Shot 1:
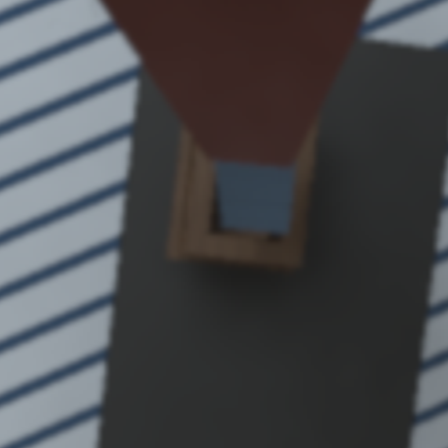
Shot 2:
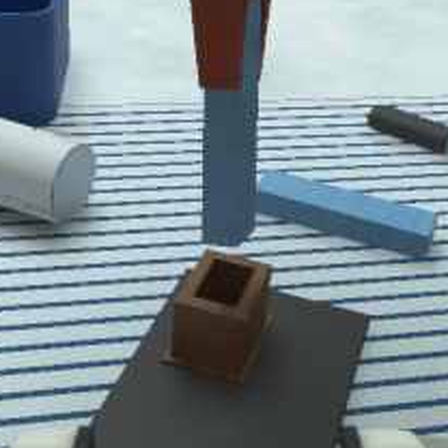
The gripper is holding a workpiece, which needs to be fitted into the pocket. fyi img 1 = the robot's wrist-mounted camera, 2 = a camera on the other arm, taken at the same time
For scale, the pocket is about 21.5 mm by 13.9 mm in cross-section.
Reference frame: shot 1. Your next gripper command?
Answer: Tilt the workpiece's rear end 6.3° to the right and 16.5° toward the bottom of the picture, pivoting on its tip. Then guide it straight in.
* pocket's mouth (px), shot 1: [251, 181]
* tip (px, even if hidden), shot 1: [261, 179]
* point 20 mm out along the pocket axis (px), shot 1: [264, 178]
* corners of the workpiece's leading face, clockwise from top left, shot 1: [238, 128], [294, 134], [284, 230], [227, 224]
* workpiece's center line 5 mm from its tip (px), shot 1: [261, 169]
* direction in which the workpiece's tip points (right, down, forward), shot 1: [0.00, 0.21, 0.98]
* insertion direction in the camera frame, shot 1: [-0.11, -0.07, 0.99]
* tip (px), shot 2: [228, 238]
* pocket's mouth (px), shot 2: [225, 282]
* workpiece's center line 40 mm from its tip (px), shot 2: [231, 107]
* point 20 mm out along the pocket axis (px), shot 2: [230, 228]
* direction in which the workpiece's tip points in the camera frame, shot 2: [-0.02, 0.98, 0.19]
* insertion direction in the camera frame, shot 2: [-0.07, 0.88, 0.48]
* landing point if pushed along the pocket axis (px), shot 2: [224, 281]
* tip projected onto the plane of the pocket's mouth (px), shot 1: [251, 181]
